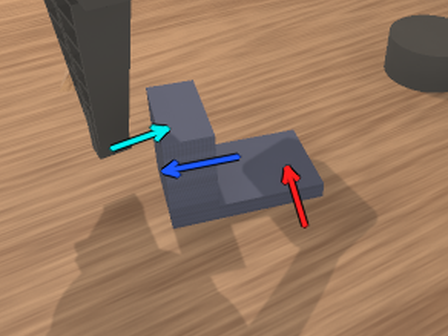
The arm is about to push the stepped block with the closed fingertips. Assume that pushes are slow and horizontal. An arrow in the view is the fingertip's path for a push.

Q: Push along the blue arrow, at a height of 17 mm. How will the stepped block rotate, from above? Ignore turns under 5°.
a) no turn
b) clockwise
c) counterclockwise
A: c
